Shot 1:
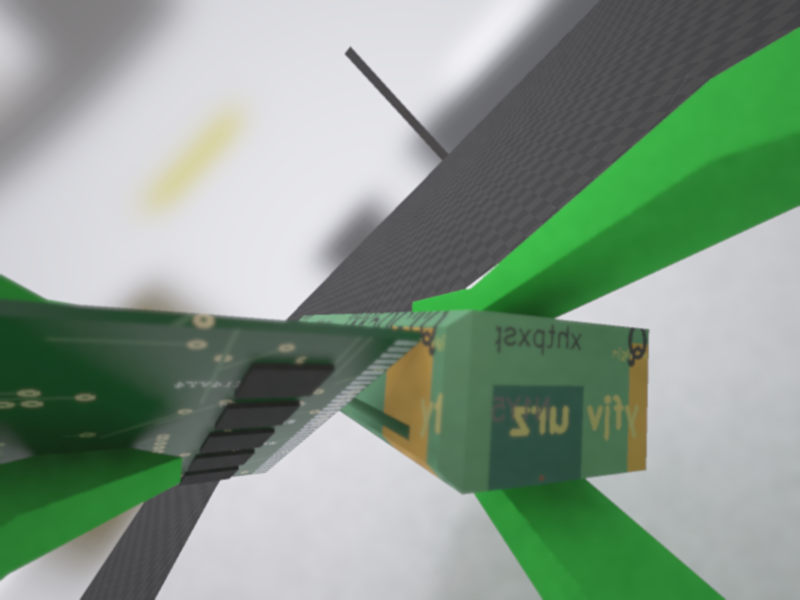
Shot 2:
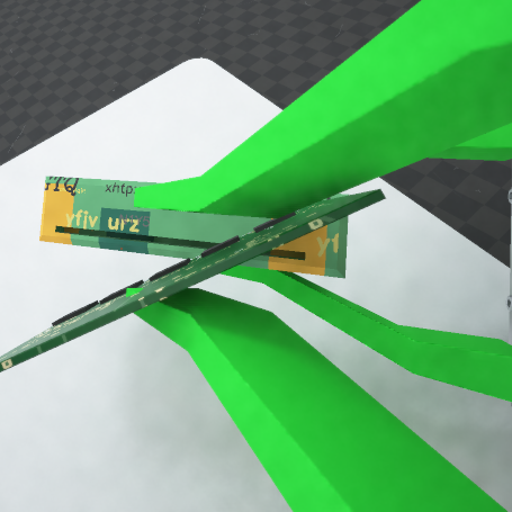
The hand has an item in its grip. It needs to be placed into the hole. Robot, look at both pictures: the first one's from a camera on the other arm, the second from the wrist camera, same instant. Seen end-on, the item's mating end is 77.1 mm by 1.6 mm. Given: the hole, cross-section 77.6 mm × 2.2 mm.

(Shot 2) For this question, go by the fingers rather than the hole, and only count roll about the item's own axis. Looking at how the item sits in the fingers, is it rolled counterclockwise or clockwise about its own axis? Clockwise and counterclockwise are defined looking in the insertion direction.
Counterclockwise
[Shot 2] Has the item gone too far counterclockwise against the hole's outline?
Yes
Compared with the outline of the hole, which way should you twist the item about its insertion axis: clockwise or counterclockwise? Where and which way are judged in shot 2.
Twist it clockwise.
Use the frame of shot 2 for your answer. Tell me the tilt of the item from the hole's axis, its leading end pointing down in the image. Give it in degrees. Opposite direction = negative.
-1
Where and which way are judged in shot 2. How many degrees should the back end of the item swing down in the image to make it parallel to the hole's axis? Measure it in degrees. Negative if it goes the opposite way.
-1
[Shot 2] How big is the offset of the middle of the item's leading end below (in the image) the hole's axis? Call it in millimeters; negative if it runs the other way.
6.2
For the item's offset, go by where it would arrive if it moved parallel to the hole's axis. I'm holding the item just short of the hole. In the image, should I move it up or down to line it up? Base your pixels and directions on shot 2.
up
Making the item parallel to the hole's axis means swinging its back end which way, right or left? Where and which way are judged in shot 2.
Left
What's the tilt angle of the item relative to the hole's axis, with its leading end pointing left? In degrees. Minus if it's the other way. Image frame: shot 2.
7
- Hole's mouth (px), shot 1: [331, 390]
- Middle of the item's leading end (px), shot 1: [319, 423]
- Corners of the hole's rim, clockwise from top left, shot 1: [297, 367], [406, 424], [405, 439], [297, 374]
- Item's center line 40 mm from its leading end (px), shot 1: [71, 440]
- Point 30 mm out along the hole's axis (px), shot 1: [184, 390]
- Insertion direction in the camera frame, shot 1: [0.90, 0.10, 0.43]
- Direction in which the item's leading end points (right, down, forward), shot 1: [0.83, 0.10, 0.55]
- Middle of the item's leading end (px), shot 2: [188, 264]
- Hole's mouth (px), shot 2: [167, 241]
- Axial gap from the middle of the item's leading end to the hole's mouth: 4.5 mm
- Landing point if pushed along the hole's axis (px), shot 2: [191, 262]
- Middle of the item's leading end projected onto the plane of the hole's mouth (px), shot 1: [340, 422]
